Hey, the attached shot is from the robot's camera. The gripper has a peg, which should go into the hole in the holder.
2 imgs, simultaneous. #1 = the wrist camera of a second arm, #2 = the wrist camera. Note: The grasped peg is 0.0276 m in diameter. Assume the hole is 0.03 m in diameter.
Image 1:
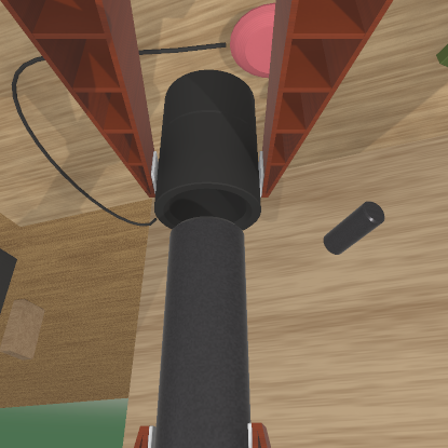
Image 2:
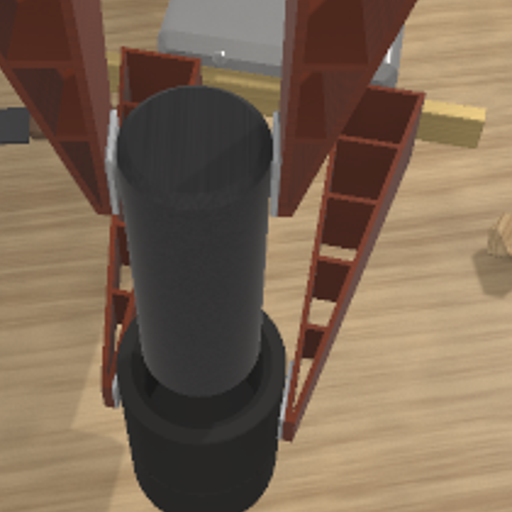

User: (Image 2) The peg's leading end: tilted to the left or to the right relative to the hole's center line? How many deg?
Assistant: 0°
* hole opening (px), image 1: [207, 212]
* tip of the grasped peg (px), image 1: [207, 232]
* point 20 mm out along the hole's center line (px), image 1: [206, 261]
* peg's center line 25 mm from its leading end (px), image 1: [206, 297]
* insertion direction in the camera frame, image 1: [0.00, -0.82, 0.57]
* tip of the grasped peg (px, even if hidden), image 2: [201, 344]
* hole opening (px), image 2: [201, 360]
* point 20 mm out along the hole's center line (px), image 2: [200, 321]
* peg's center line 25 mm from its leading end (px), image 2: [199, 291]
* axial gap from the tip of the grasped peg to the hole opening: 8 mm
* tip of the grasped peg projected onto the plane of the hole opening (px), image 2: [201, 360]
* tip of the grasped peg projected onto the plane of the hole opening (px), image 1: [207, 212]
